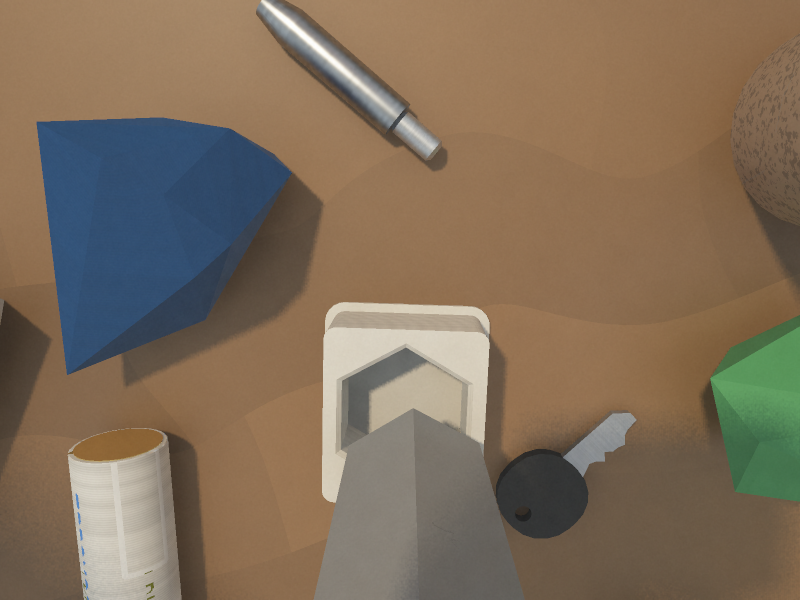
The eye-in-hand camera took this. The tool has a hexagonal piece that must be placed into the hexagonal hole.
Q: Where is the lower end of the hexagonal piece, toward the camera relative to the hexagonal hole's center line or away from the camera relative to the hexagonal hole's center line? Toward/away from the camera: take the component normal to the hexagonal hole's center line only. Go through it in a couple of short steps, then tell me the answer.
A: Leading end at [414, 479], hexagonal hole at [403, 419]
Gap along the axis ≈ 6.6 mm
Pushed straight in, it lands at [414, 466]
Its miss has a component of 46.4 px away from the camera
Scale that way ≈ 4.46 px/mm
Offset = 46.4 / 4.46 = 10.4 mm
Final answer: Away
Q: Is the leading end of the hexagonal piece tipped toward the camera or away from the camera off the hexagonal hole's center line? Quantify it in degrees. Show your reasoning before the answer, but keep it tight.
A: If it were straight, the hexagonal piece would be seen about 25° from end-on
It's seen about 24° from end-on
Its back end leans 25 - 24 = 1° toward the camera, so its leading end points away from the camera
Final answer: 1° away
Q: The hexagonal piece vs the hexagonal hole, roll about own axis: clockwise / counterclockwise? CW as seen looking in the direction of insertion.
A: Counterclockwise
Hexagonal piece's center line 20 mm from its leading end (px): [416, 529]
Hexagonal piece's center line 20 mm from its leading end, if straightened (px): [414, 530]
